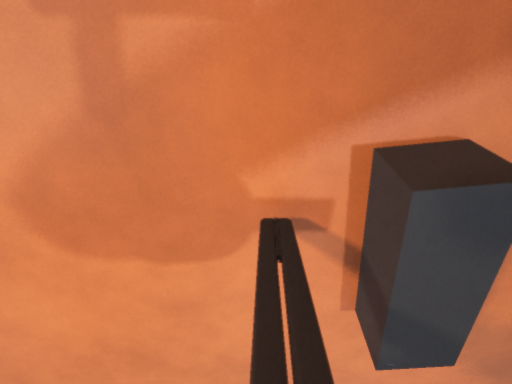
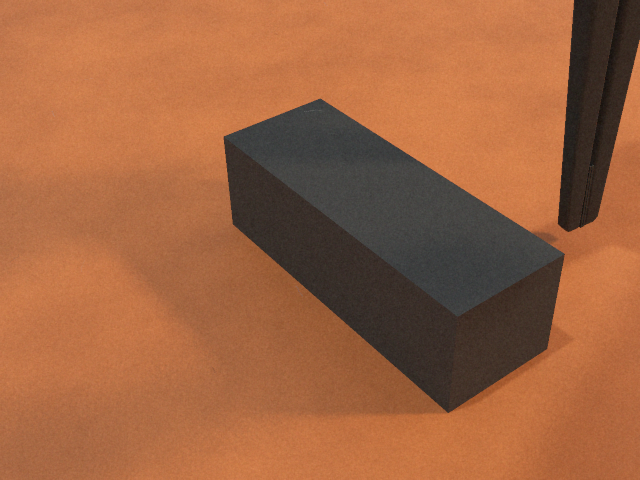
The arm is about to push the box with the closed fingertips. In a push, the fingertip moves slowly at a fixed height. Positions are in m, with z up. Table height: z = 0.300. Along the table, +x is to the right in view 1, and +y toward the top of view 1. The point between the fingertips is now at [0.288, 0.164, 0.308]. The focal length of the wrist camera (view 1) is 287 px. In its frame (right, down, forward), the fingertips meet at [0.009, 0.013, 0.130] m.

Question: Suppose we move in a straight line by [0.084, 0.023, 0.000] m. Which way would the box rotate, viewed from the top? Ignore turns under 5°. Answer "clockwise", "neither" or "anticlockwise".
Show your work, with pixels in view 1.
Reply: The push goes from [275, 221] to [481, 175].
In view 1, it goes mostly right.
The center of mass is at [417, 266]. Projected to the push's height, it's at [407, 251].
The push's line passes above the center of mass.
Pushing right, above the center of mass, turns it clockwise.
Answer: clockwise

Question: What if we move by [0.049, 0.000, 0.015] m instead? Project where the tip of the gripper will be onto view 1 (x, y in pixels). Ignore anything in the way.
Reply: [396, 242]
